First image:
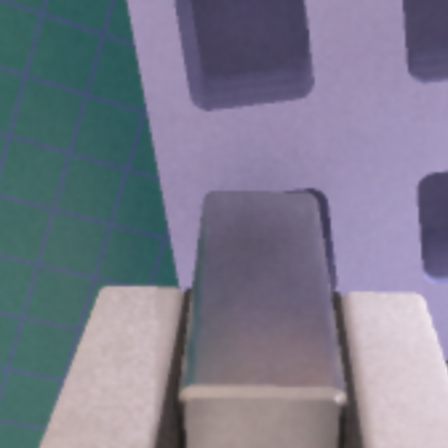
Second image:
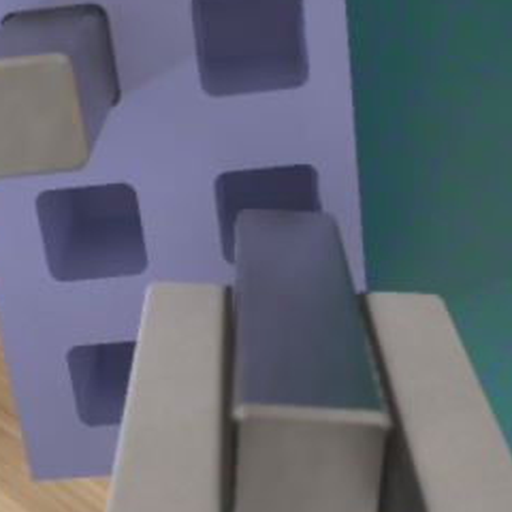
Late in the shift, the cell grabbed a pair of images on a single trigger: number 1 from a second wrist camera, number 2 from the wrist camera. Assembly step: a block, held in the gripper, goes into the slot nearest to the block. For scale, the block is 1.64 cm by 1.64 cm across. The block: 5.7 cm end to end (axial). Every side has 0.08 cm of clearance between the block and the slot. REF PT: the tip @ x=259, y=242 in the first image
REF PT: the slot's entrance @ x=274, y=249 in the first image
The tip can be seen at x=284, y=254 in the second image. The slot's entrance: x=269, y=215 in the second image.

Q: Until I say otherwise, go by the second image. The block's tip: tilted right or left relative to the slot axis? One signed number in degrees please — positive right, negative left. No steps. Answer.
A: 0
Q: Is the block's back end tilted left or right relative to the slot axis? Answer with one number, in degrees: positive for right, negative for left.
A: 0
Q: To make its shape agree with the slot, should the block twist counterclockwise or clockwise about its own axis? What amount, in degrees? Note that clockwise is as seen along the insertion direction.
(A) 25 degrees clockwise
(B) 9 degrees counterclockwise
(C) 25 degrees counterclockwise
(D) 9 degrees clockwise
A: B
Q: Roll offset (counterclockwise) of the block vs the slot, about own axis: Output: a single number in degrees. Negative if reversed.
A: -9
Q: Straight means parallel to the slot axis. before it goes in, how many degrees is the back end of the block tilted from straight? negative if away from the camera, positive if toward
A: +3°
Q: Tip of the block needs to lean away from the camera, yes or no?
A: No
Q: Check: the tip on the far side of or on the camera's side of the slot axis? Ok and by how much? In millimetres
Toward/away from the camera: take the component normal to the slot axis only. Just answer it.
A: Far side, 4.0 mm
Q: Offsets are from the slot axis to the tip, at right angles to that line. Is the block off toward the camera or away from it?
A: away
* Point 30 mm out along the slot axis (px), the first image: x=274, y=329
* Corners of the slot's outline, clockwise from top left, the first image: x=207, y=201, x=326, y=186, x=338, y=296, x=225, y=310
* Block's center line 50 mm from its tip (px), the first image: x=261, y=424
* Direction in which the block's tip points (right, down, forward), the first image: [-0.03, -0.48, 0.88]
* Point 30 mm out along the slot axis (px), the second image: x=278, y=305
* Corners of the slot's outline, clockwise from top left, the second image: x=212, y=173, x=317, y=162, x=326, y=257, x=224, y=267
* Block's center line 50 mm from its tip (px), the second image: x=303, y=440
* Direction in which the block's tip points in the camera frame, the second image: [0.06, -0.28, 0.96]
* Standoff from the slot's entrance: 7.3 mm
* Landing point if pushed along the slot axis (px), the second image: x=281, y=235
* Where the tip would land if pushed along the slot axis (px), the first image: x=260, y=226
